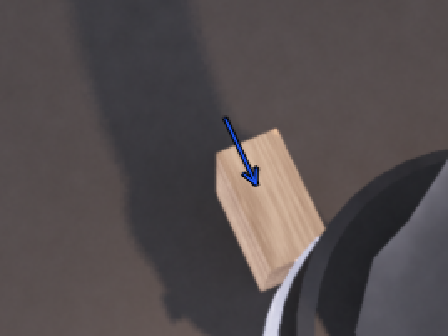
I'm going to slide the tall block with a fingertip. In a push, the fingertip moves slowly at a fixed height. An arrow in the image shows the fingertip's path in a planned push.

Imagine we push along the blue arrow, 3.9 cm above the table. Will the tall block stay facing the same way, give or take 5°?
Yes
